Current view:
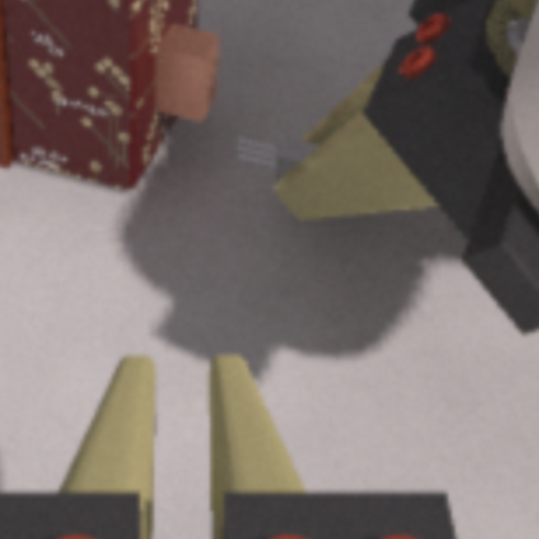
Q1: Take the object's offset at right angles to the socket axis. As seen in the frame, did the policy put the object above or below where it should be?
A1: Below
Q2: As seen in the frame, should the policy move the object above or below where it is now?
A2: Above
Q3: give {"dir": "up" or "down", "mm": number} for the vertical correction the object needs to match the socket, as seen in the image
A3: {"dir": "up", "mm": 9.3}
